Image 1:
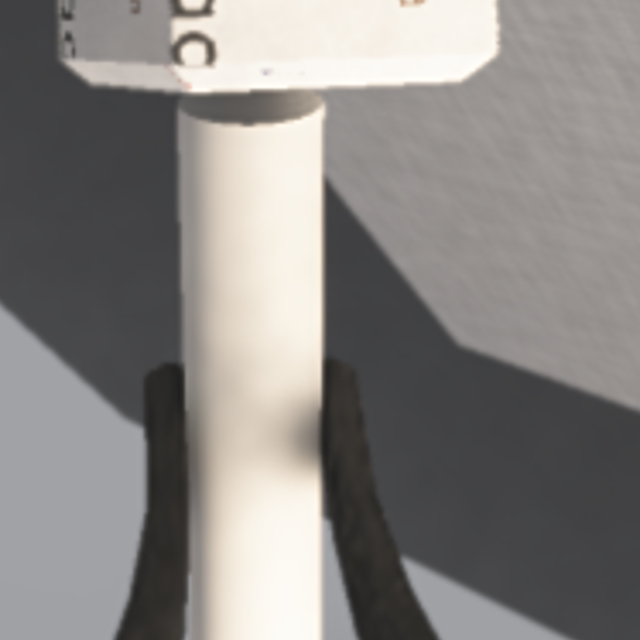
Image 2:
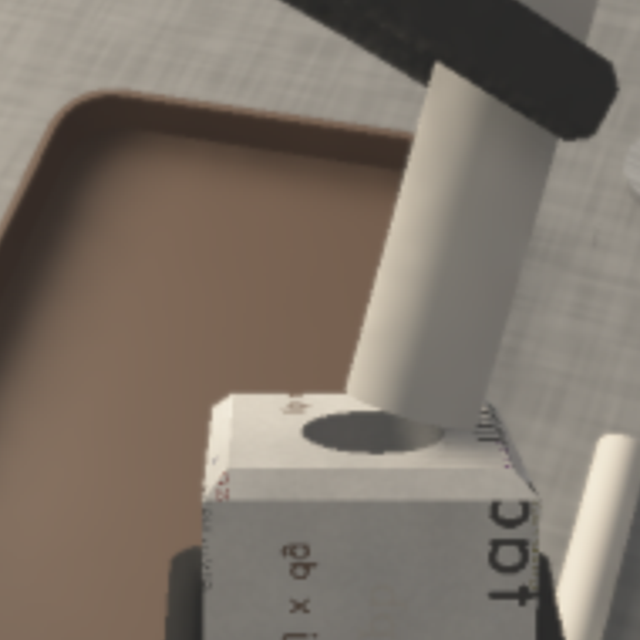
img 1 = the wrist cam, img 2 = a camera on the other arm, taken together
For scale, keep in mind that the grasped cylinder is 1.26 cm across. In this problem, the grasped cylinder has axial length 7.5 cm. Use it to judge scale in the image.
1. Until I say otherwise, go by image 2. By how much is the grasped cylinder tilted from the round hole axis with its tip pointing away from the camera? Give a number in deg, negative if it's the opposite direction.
-7

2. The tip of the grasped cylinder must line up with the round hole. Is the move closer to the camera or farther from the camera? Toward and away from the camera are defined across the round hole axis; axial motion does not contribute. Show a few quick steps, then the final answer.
Image 2: tip at (411, 407), round hole at (372, 431)
Image 1: tip at (250, 101), round hole at (251, 81)
Let g be the gap along the axis, d the offset away from image 2's camera, and s the offset to the right in image 2
s ≈ 3.5 mm
In image 2 it looks 2.3 mm out along the axis: 0.95 g + 0.3 d = 2.3
In image 1 it looks -0.1 mm across the axis (right is positive): 0.89 d - 0.46 s = -0.1
Solving: g = 1.9 mm, d = 1.7 mm
Answer: closer

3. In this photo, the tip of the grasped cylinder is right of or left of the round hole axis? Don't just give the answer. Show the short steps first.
Tip at (411, 407), round hole at (372, 431)
Gap along the axis ≈ 1.9 mm
Pushed straight in, it lands at (410, 426)
Its miss has a component of 38.3 px right
Scale that way ≈ 10.82 px/mm
Offset = 38.3 / 10.82 = 3.5 mm
Answer: right
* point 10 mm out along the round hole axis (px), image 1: (253, 199)
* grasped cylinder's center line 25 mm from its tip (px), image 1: (252, 358)
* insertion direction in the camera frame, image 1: [-0.03, -1.00, -0.06]
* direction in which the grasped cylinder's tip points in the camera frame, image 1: [-0.03, -0.94, -0.33]
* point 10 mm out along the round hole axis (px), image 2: (373, 326)
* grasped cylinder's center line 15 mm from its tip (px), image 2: (454, 252)
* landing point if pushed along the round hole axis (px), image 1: (249, 80)
